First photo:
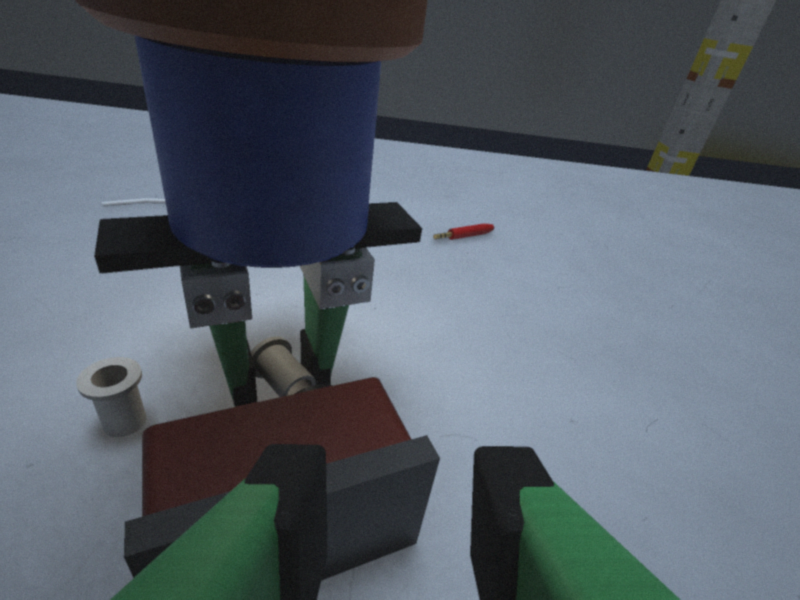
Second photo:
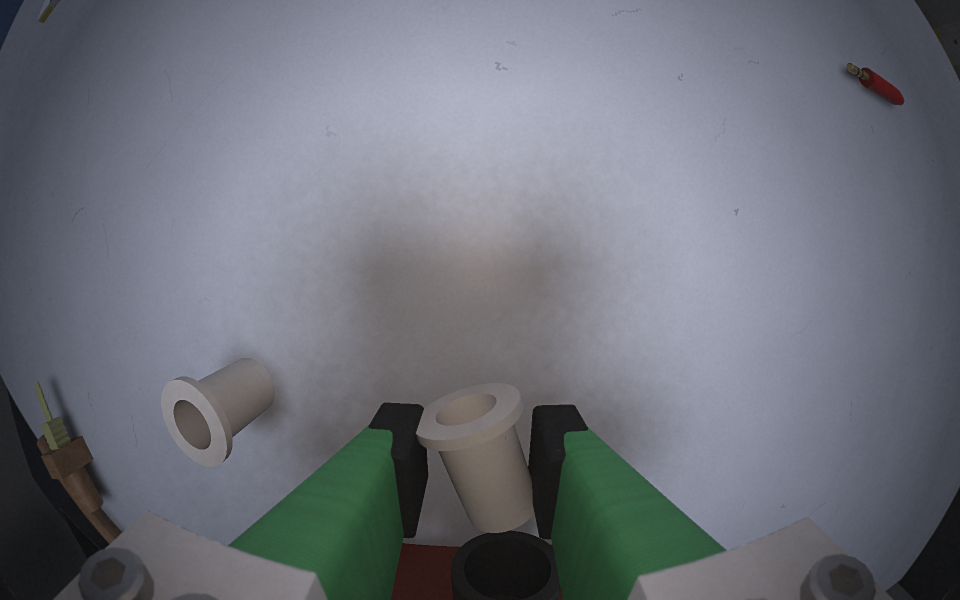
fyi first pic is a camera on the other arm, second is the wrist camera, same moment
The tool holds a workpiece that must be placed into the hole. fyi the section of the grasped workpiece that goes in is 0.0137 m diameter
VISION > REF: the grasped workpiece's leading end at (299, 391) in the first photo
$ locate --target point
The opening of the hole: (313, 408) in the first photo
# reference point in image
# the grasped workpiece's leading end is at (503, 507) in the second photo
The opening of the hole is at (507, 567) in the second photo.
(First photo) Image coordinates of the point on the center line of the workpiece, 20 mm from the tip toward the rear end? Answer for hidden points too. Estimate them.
(272, 360)

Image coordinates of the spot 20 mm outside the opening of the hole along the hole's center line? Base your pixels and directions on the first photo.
(299, 369)

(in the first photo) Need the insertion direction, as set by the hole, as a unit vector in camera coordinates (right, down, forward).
[0.40, 0.58, -0.71]

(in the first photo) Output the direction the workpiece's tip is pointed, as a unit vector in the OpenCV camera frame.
[0.66, 0.50, -0.56]

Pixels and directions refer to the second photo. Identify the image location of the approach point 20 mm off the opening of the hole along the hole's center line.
(513, 497)

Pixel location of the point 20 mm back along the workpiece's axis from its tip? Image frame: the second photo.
(470, 422)

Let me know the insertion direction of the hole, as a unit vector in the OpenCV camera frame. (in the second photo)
[-0.01, 0.99, 0.16]

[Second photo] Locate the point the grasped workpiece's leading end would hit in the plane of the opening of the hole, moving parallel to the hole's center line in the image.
(500, 551)

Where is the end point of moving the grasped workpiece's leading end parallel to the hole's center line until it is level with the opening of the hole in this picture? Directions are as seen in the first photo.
(309, 418)

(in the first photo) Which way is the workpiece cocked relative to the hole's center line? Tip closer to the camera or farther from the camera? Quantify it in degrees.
farther, 4°

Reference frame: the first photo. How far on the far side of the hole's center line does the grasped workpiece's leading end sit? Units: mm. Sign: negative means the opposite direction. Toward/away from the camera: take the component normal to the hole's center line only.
4

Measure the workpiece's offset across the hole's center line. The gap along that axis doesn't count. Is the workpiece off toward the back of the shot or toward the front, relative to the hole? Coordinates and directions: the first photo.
Toward the back

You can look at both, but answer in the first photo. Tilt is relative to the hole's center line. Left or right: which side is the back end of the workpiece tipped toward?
Left

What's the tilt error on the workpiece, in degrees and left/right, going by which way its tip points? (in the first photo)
17° right
